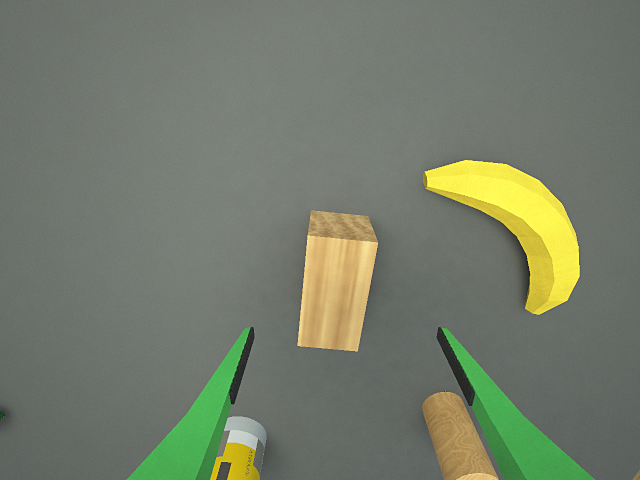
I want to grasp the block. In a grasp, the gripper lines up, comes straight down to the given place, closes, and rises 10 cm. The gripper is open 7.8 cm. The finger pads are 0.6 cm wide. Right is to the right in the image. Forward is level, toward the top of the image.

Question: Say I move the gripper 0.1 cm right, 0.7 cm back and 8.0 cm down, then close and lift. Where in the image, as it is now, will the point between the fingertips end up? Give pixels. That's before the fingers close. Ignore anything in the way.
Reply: [339, 261]

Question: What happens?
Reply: It's held firmly, and lifts cleanly.

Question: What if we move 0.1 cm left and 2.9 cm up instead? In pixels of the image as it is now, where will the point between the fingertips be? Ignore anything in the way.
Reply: [348, 388]

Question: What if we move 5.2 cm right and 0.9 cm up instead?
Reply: [478, 348]

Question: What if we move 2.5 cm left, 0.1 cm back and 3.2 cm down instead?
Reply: [293, 293]

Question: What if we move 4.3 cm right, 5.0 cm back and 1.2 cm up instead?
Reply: [438, 439]

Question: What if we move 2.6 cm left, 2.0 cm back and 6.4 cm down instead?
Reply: [297, 291]

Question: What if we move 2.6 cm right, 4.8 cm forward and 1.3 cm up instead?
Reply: [431, 242]

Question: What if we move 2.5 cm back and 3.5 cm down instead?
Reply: [340, 326]

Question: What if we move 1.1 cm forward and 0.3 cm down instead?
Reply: [345, 306]
